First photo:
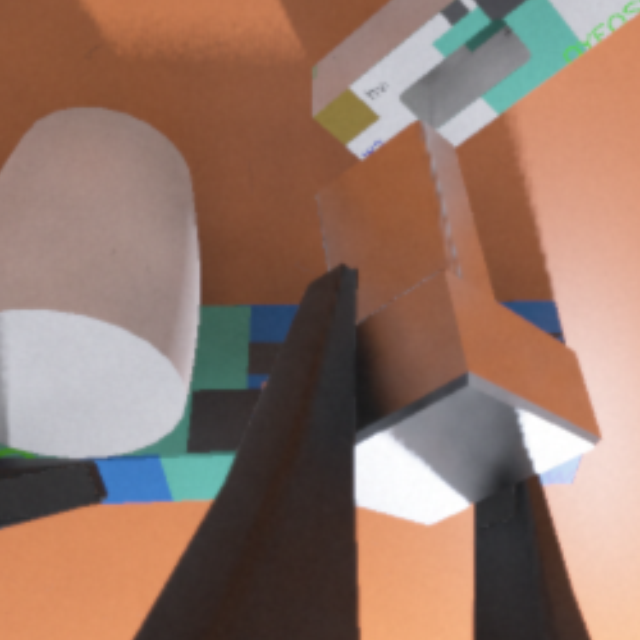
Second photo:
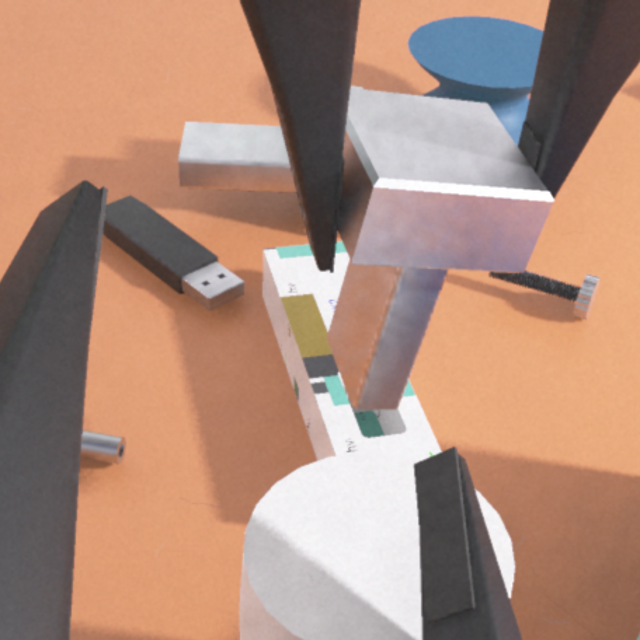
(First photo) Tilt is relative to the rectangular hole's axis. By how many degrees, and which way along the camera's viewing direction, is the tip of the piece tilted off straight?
9° toward the camera
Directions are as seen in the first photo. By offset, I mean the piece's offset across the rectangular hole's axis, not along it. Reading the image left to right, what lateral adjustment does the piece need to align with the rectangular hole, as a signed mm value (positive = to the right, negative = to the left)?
+15 mm
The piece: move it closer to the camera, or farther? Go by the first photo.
Closer
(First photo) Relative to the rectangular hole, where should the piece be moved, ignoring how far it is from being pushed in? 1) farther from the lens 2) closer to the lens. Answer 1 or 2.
2
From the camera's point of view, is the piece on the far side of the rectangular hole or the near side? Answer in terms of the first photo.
The far side
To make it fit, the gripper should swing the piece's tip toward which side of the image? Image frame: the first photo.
Right
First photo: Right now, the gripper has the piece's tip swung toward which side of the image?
Left
